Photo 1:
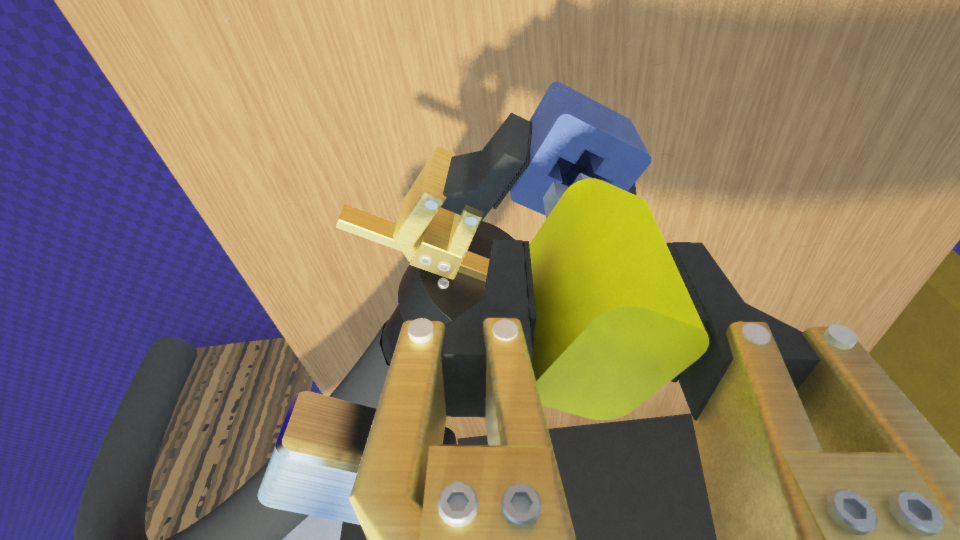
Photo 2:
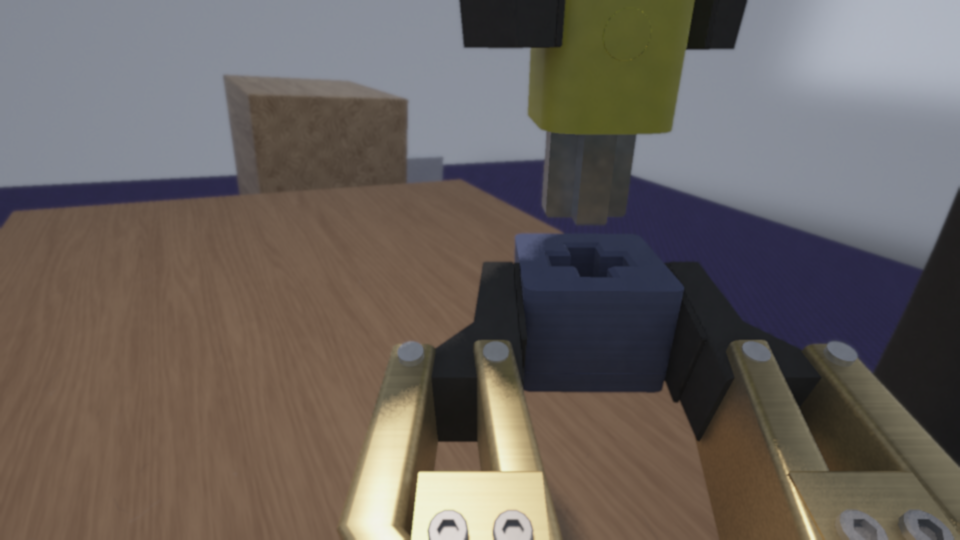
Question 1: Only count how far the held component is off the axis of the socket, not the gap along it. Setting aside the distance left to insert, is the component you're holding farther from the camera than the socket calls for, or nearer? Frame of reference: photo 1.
Nearer
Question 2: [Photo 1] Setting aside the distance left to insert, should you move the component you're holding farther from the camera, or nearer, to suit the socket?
Farther
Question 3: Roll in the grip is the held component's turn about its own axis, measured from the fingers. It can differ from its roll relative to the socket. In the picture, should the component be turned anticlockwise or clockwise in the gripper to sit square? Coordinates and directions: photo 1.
anticlockwise
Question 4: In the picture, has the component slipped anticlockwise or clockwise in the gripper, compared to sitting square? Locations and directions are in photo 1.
clockwise
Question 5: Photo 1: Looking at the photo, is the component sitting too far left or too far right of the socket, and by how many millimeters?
Too far left, 3.0 mm
